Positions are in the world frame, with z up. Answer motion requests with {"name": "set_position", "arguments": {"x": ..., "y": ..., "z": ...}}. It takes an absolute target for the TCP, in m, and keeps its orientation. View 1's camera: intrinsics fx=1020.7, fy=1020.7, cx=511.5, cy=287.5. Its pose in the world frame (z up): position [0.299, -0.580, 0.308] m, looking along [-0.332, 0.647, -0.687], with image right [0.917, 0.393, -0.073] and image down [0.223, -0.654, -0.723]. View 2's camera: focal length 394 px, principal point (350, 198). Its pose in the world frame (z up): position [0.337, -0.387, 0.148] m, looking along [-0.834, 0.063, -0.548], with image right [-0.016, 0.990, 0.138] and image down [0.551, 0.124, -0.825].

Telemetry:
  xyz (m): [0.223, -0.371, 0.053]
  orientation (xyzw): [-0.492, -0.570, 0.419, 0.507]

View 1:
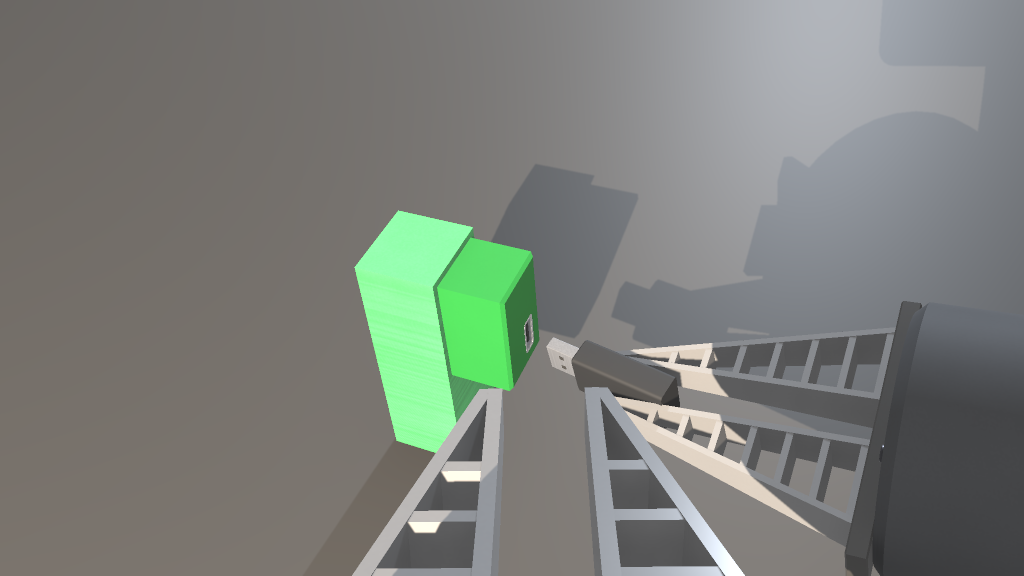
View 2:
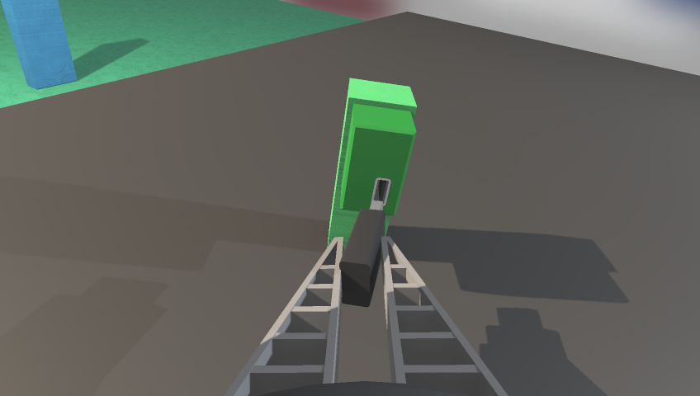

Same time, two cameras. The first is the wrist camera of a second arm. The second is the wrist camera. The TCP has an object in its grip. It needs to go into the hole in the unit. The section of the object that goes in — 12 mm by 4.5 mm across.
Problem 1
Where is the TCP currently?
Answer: [0.223, -0.371, 0.053]
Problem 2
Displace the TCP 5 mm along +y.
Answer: {"name": "set_position", "arguments": {"x": 0.223, "y": -0.366, "z": 0.053}}
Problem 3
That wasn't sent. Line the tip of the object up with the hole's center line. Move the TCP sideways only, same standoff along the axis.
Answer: {"name": "set_position", "arguments": {"x": 0.223, "y": -0.370, "z": 0.058}}
